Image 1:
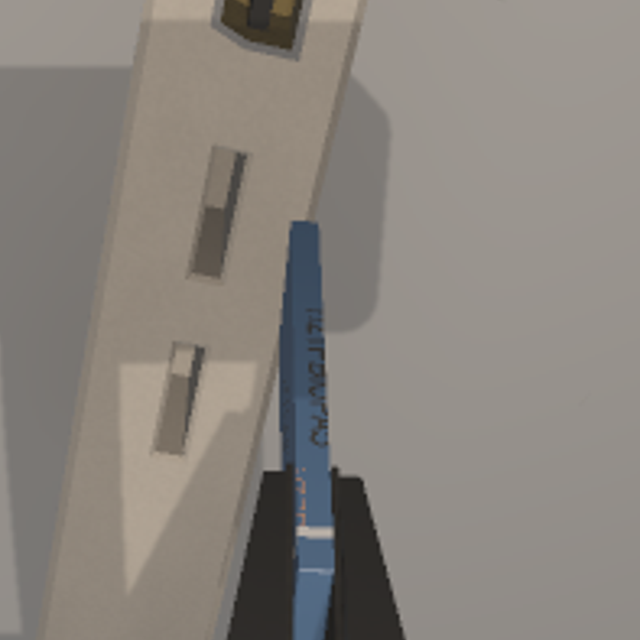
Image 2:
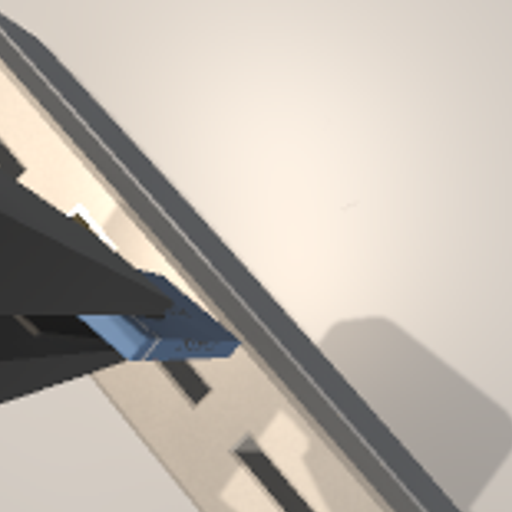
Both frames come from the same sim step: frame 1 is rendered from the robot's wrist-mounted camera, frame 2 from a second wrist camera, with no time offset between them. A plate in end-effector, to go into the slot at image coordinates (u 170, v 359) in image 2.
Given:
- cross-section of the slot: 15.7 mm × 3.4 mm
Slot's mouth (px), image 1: x=218, y=217
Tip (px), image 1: x=298, y=278
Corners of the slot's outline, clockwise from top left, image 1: x=216, y=150, x=246, y=156, x=220, y=281, x=191, y=275
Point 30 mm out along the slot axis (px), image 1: x=210, y=343
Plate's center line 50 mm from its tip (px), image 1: x=307, y=619
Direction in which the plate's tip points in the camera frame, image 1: [-0.07, -0.66, 0.75]
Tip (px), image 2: x=196, y=316
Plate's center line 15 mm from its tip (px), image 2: x=170, y=313
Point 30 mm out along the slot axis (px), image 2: x=86, y=340
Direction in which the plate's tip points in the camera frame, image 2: [0.17, -0.06, 0.98]
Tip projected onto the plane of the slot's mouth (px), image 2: x=217, y=323
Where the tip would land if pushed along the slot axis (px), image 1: x=297, y=241
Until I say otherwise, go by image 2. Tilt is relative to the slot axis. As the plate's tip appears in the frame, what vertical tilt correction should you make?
Tip tilted down
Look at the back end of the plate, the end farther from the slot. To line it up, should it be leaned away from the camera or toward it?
Away
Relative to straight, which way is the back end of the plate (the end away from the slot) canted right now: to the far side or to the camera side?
Camera side
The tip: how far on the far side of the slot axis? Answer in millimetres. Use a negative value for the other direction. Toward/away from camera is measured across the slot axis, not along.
-6
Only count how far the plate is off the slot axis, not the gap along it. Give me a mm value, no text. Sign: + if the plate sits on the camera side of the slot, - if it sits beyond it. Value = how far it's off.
6
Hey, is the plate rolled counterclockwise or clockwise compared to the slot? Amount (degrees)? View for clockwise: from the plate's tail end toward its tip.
Counterclockwise, 7.4°
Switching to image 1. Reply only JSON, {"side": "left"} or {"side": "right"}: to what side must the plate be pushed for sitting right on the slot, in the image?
{"side": "left"}
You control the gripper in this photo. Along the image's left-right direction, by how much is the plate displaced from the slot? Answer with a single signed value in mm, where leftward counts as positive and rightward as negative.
-9 mm
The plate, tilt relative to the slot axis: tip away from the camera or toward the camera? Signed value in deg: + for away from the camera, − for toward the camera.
-9.3
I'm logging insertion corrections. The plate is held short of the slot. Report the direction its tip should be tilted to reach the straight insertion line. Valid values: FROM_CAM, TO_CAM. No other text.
FROM_CAM
